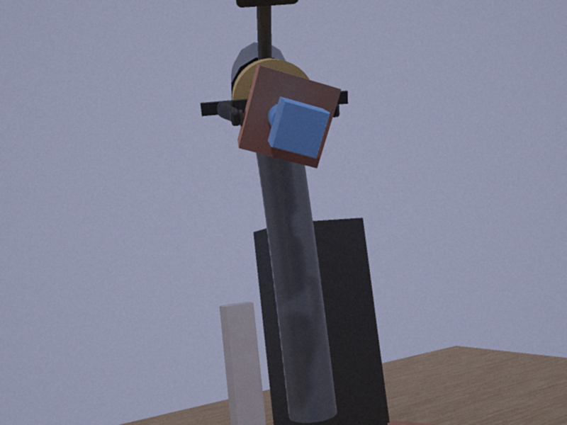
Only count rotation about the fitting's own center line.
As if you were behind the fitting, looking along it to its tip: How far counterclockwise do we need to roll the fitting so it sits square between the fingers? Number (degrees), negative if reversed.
-20
